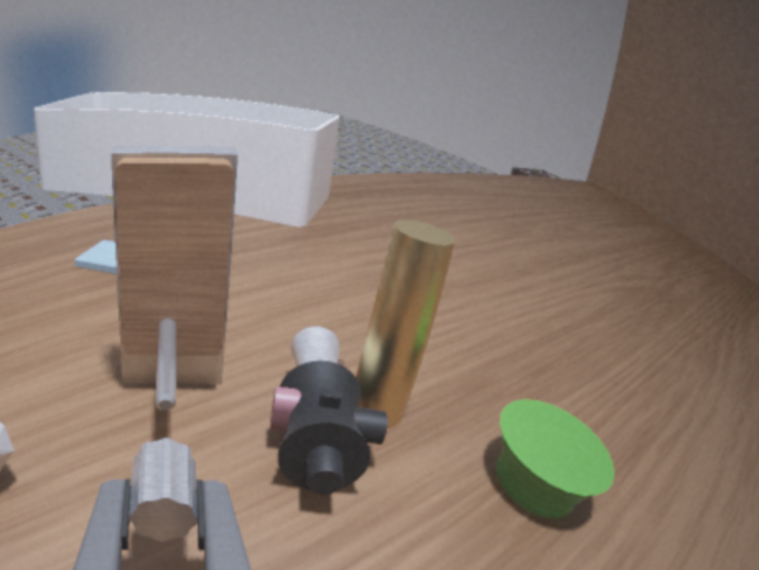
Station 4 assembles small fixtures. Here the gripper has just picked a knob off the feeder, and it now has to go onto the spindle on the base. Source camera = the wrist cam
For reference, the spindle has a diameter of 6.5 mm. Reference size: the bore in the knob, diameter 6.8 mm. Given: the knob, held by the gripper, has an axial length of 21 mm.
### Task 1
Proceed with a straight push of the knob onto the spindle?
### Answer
Yes. It's lined up and straight, so push it straight on.

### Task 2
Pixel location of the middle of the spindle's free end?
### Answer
(165, 405)

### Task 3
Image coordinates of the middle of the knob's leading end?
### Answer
(164, 460)

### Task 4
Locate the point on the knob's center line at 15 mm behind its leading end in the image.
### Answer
(163, 501)

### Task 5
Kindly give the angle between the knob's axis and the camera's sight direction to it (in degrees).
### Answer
45

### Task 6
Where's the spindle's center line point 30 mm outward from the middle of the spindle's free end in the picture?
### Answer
(164, 474)

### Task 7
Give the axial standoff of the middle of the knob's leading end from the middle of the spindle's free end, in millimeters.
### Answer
24.6

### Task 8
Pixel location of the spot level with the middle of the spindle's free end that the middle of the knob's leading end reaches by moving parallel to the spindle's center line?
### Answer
(165, 405)

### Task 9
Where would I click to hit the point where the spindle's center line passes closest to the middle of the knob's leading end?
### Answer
(164, 460)

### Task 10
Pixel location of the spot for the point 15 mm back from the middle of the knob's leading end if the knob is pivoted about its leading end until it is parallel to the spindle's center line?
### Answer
(163, 501)
